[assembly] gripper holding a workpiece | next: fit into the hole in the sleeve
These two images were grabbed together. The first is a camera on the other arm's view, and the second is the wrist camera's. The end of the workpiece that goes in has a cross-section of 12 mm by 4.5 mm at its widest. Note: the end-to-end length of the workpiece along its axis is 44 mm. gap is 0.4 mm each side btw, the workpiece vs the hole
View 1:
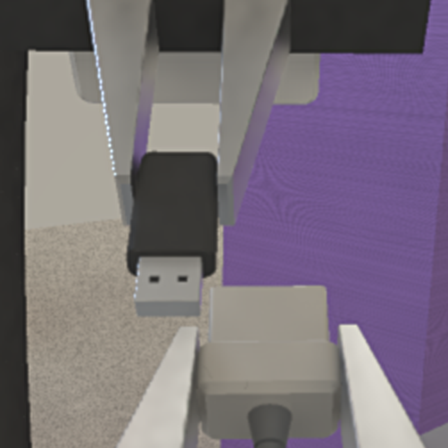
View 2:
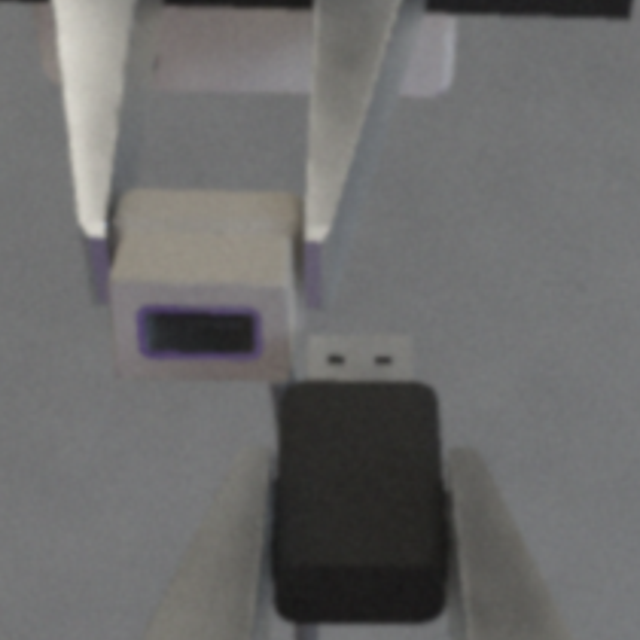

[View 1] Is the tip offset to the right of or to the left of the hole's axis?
Left
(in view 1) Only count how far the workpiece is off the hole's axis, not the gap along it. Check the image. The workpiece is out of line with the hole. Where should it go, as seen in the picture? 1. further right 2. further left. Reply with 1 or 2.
1
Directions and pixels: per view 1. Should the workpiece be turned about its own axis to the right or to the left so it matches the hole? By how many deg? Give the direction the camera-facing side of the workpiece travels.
Left, 1°
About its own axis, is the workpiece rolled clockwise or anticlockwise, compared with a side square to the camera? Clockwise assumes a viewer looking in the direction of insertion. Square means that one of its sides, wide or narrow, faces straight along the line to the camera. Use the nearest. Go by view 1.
Clockwise
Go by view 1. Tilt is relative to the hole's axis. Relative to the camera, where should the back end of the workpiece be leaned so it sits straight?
Toward the camera
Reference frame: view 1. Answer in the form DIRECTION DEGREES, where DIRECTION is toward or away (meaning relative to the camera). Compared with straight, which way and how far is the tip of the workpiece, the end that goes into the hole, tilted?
toward 3
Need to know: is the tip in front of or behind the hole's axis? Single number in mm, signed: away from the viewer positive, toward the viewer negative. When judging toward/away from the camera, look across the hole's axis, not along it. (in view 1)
2.6
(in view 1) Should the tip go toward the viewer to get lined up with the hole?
Yes
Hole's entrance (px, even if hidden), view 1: (268, 309)
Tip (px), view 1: (167, 309)
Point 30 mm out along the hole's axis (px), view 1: (267, 199)
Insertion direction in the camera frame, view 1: [0.03, 0.78, -0.62]
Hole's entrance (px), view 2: (200, 333)
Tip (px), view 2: (359, 350)
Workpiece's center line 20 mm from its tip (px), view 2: (359, 449)
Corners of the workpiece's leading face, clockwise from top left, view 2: (308, 333), (411, 334), (410, 367), (308, 366)
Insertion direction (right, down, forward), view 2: [-0.03, -0.57, 0.82]
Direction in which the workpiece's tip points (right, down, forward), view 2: [-0.03, -0.62, 0.79]
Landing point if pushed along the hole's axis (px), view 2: (359, 344)
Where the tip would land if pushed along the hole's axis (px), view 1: (167, 314)
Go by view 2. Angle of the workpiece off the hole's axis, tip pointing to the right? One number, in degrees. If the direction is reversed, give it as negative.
-1
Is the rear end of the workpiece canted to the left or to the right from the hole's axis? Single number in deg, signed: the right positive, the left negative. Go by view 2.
1
